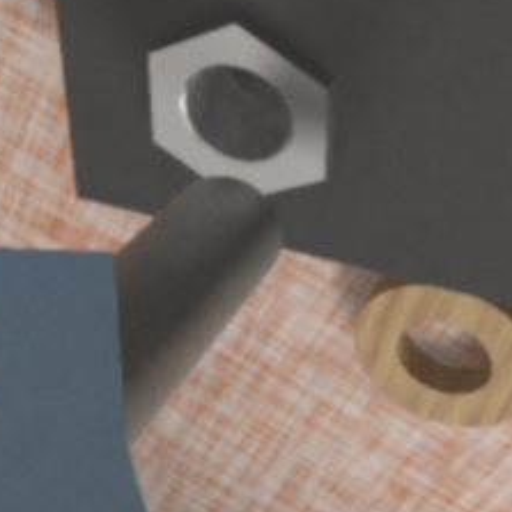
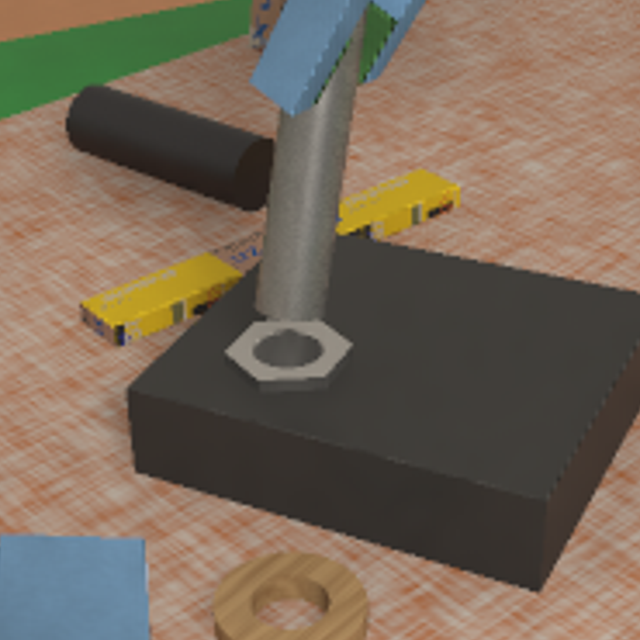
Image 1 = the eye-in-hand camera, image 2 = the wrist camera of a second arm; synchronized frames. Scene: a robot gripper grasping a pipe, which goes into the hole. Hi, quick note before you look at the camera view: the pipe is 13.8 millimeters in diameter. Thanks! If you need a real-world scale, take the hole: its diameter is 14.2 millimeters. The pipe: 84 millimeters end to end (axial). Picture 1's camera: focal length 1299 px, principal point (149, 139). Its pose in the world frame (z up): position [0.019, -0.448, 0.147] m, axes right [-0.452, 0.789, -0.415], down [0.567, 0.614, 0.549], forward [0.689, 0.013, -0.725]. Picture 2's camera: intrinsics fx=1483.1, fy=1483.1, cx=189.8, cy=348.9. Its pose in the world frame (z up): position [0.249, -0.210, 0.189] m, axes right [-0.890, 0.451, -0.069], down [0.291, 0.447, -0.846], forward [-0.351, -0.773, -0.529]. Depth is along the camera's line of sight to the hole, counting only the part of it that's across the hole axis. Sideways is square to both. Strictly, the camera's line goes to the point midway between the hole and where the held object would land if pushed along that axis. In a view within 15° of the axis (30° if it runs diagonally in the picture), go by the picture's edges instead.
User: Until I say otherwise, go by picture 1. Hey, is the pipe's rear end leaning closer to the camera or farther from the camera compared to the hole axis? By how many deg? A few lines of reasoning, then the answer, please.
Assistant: Tip at (226, 230)
20 mm back along its center line: (162, 299)
If it were straight, that would be at (156, 343)
The difference has a component of 33.7 px closer to the camera
At about 6.14 px/mm, that's 33.7 / 6.14 = 5.5 mm
Its rear end leans asin(5.5 / 20) = 16° that way, so its tip points farther from the camera
So: 16 degrees closer
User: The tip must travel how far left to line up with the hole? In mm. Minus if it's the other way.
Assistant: 6.5
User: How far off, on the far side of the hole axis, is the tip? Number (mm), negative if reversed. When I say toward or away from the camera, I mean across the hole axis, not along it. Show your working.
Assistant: Picture 1: tip at (226, 230), hole at (236, 116)
Picture 2: tip at (289, 310), hole at (288, 348)
Let g be the gap along the axis, d the offset away from picture 1's camera, and s the offset to the right in picture 1
s ≈ 6.5 mm
In picture 1 it looks 11.8 mm out along the axis: 0.65 g + 0.76 d - 0.02 s = 11.8
In picture 2 it looks 7.5 mm out along the axis: 0.85 g - 0.31 d - 0.43 s = 7.5
Solving: g = 13.6 mm, d = 4.1 mm
So: 4.1
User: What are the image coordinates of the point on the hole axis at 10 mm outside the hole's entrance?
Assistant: (205, 162)
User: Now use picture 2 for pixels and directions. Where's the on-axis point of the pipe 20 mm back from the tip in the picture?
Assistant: (302, 212)
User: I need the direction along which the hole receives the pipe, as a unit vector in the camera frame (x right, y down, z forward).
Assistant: [0.07, 0.85, 0.53]
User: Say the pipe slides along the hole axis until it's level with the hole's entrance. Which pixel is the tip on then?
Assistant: (291, 368)
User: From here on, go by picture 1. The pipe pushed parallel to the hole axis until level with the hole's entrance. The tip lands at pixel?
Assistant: (266, 165)
